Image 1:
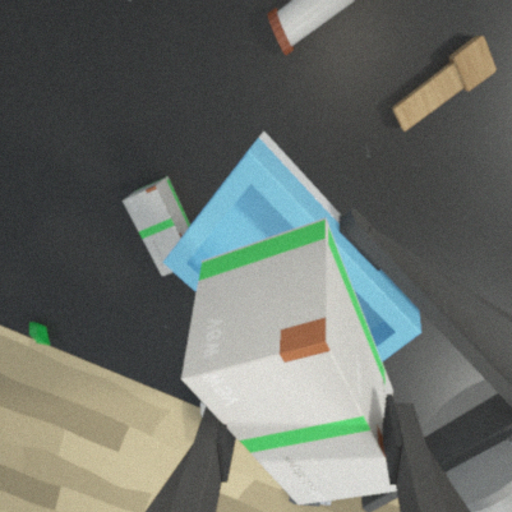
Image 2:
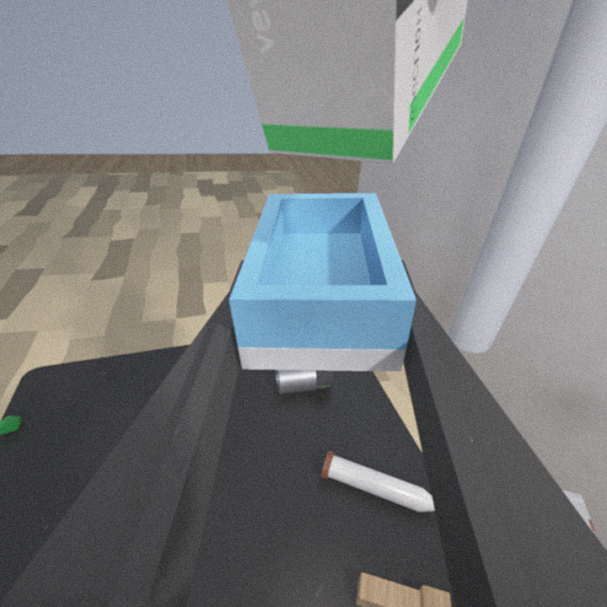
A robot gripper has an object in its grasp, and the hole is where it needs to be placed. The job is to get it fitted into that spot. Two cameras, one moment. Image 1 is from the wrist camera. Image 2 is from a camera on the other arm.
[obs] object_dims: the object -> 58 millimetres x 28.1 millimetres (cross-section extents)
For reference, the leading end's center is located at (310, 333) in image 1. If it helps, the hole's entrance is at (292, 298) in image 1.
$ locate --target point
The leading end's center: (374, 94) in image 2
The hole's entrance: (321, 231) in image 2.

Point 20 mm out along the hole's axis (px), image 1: (283, 329)
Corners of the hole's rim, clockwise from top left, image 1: (251, 183), (396, 332), (325, 386), (186, 263)
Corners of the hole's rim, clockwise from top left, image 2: (281, 198), (363, 197), (387, 285), (256, 284)
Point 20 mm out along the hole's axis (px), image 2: (322, 165)
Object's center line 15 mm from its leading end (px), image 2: (372, 18)
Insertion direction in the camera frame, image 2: [0.03, 0.81, 0.59]
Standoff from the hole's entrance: 36.8 mm
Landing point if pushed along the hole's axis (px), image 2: (363, 232)
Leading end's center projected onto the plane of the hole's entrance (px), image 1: (323, 272)
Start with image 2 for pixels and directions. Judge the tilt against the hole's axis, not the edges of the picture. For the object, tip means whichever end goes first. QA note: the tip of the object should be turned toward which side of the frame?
Left
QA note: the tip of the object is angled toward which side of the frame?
Right
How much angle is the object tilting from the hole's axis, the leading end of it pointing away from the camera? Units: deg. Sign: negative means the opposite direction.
+17
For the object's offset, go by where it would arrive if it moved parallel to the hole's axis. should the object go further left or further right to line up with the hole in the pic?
further left
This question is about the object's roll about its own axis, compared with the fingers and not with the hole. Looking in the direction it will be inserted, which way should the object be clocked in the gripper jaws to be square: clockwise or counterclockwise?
Clockwise
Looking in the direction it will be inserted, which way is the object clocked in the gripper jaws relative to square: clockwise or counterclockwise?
Counterclockwise
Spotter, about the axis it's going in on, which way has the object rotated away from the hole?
Clockwise
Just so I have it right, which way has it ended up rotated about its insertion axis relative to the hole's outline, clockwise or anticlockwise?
Clockwise
